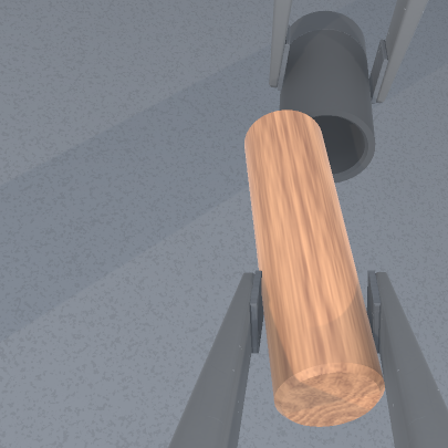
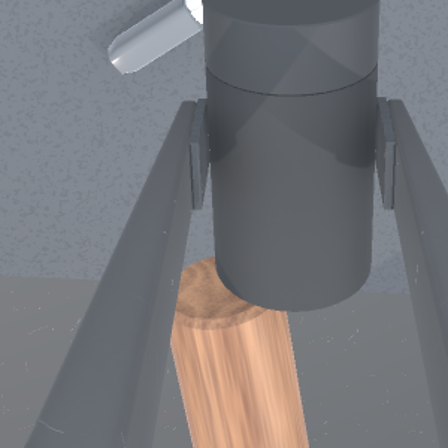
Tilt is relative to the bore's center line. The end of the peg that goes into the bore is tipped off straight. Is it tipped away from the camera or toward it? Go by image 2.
away
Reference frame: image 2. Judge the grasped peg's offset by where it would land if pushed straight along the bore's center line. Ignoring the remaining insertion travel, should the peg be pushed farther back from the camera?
Yes.
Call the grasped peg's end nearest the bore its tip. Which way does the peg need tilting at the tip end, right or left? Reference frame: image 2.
Right
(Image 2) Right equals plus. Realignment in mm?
15 mm
